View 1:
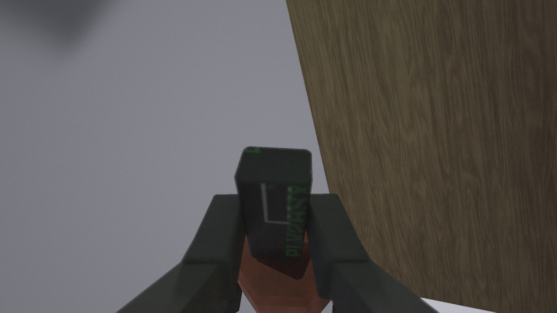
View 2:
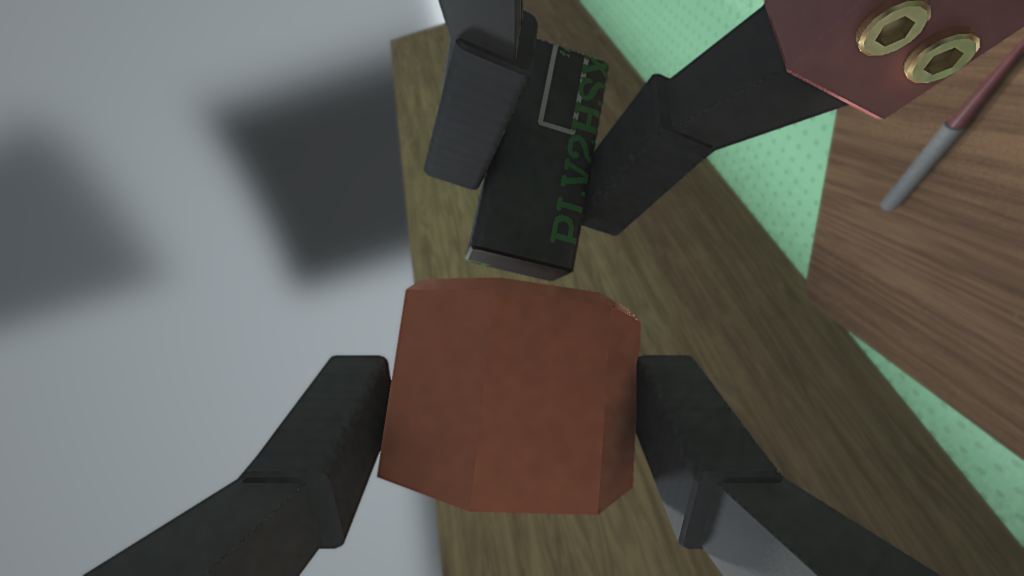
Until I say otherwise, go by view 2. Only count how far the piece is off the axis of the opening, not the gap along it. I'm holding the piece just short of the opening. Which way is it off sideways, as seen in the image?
Left.
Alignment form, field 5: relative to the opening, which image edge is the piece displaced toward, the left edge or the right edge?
Left edge
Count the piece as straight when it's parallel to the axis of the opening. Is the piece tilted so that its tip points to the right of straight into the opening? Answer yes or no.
no
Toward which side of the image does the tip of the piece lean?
Left
